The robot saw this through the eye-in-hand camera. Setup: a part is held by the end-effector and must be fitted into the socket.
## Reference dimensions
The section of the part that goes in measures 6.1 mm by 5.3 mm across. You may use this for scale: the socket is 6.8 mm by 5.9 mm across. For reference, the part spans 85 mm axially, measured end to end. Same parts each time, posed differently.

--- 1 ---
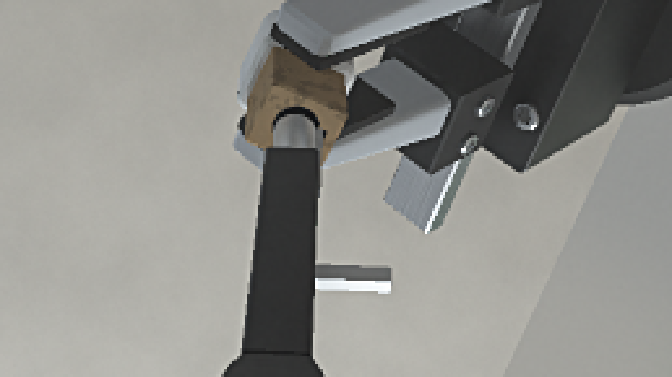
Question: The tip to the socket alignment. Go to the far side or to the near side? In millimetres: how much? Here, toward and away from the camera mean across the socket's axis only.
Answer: 3.7 mm to the far side

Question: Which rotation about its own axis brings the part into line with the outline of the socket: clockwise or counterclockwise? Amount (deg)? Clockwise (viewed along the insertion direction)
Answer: 23 degrees clockwise

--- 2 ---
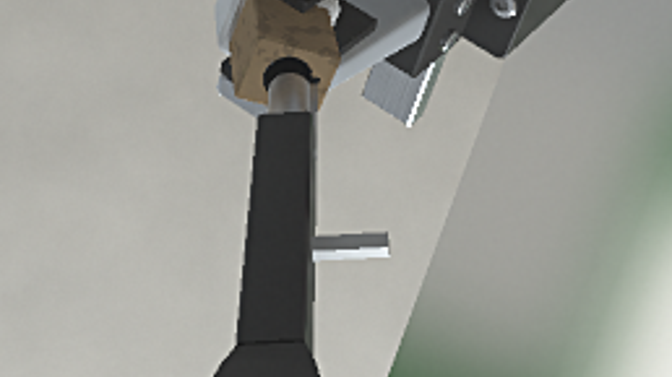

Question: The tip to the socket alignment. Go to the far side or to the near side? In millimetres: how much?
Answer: 0.1 mm to the far side

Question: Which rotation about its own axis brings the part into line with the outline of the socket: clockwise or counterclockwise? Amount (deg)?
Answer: 25 degrees clockwise

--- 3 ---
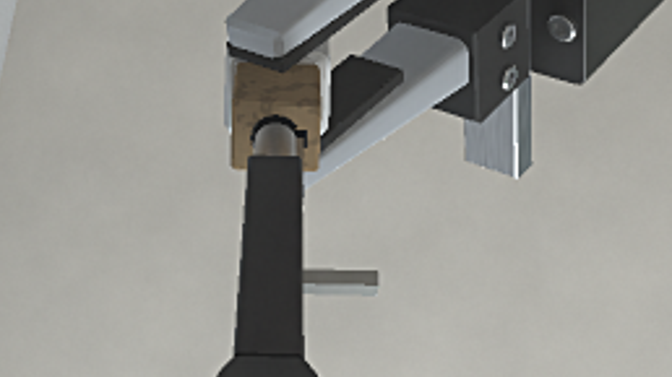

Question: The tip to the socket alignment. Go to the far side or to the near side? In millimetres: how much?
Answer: 0.0 mm

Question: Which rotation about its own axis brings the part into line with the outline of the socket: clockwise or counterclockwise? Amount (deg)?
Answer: 0 degrees

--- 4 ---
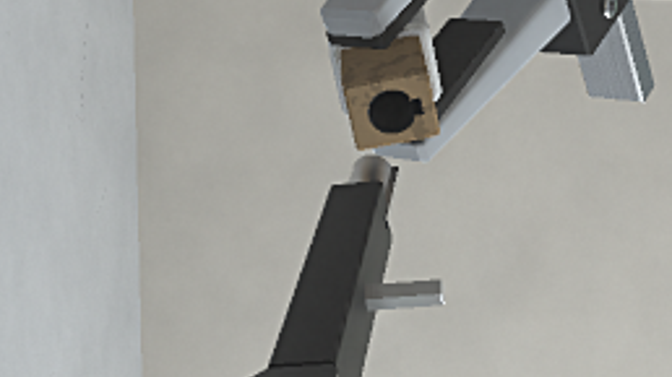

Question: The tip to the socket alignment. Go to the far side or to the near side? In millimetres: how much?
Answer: 4.3 mm to the near side

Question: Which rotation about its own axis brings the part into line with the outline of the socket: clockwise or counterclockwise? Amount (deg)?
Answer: 2 degrees counterclockwise

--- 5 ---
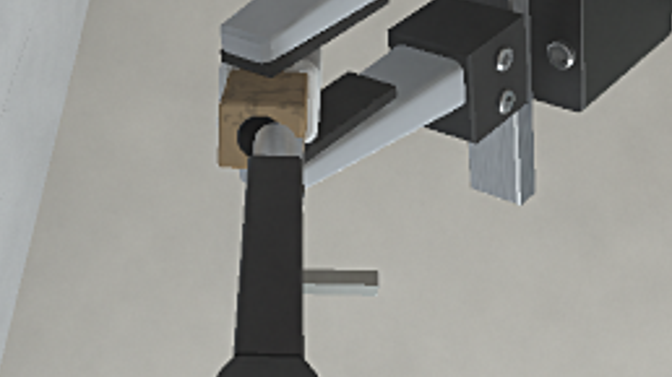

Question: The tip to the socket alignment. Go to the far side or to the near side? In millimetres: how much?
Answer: 3.6 mm to the far side

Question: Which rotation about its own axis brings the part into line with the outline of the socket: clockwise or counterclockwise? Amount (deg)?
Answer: 0 degrees
